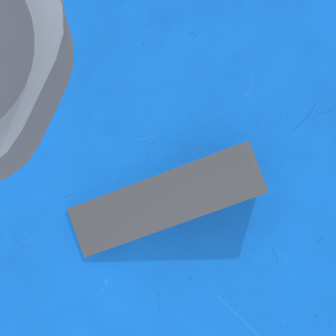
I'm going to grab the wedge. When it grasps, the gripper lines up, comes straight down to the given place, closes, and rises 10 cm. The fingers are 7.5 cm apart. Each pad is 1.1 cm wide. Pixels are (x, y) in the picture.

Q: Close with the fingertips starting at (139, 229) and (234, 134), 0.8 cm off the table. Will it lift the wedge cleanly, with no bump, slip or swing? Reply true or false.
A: false
